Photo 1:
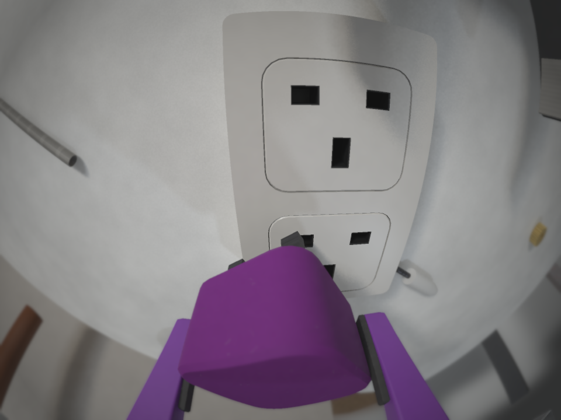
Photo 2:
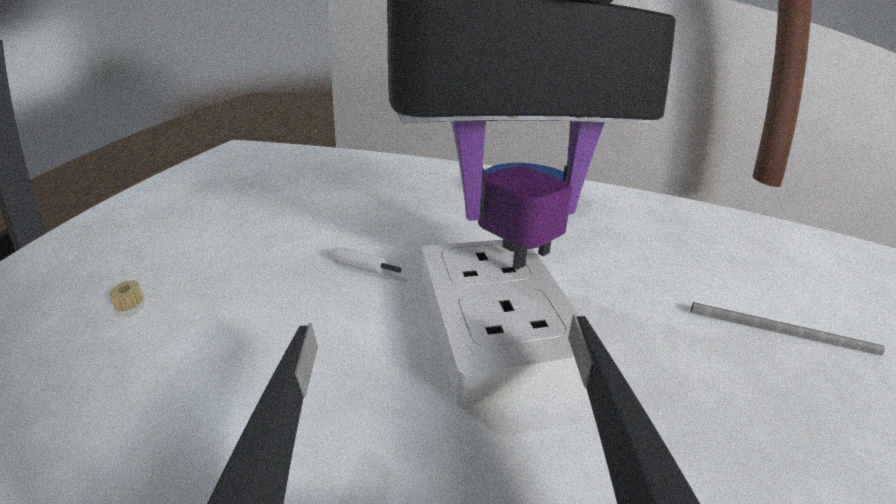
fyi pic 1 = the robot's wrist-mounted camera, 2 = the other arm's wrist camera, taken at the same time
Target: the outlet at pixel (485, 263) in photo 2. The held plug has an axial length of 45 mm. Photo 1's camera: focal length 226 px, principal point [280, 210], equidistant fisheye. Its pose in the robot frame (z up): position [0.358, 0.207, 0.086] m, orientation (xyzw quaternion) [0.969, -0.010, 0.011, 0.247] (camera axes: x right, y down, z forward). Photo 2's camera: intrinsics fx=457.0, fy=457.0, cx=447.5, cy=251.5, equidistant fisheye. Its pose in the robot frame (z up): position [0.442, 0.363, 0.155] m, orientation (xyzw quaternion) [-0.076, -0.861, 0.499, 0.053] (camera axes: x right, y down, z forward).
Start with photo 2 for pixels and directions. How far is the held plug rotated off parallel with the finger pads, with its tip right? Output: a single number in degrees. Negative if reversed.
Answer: 0.0
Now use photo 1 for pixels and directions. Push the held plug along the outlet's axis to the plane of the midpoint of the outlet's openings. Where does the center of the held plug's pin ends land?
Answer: [278, 261]
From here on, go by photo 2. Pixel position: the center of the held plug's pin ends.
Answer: [519, 254]
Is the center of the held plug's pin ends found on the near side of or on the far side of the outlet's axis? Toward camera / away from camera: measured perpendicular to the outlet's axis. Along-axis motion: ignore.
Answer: Far side
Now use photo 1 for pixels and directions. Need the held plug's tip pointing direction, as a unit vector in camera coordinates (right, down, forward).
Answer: [-0.03, -0.48, 0.88]
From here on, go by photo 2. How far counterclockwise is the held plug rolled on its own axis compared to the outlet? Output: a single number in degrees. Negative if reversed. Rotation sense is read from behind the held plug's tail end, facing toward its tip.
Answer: 30.3
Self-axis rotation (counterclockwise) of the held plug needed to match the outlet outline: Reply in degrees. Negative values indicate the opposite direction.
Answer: -30.3
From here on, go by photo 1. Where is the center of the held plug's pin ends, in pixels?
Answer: [278, 269]
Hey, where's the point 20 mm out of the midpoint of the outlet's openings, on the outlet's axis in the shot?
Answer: [341, 299]
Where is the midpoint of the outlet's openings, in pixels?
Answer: [329, 259]
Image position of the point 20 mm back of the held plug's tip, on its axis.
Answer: [280, 313]
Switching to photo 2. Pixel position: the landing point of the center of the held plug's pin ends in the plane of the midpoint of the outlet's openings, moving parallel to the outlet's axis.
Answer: [518, 260]
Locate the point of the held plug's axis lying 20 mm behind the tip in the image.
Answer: [522, 222]
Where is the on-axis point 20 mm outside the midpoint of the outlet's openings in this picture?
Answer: [487, 231]
